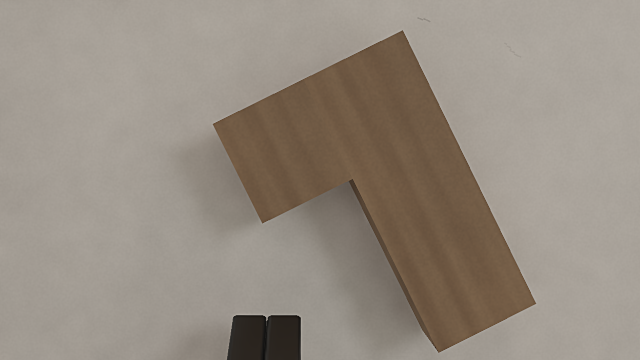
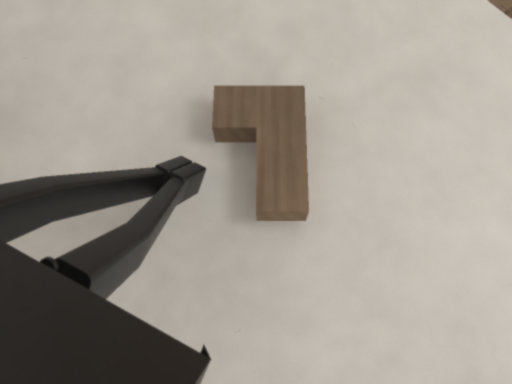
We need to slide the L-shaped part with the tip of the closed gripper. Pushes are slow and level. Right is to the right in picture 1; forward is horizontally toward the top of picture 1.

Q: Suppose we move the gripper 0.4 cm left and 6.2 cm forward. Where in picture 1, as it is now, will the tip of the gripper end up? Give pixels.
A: [253, 92]

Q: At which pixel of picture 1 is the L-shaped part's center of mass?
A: [381, 181]

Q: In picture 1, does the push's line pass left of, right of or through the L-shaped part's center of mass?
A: Left of it

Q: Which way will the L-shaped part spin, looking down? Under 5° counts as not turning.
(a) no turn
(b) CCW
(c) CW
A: c

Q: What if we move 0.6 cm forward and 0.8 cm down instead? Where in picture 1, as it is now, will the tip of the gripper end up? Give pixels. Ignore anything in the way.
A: [270, 300]

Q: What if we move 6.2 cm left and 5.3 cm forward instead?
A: [23, 128]

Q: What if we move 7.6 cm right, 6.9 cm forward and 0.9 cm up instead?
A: [581, 57]
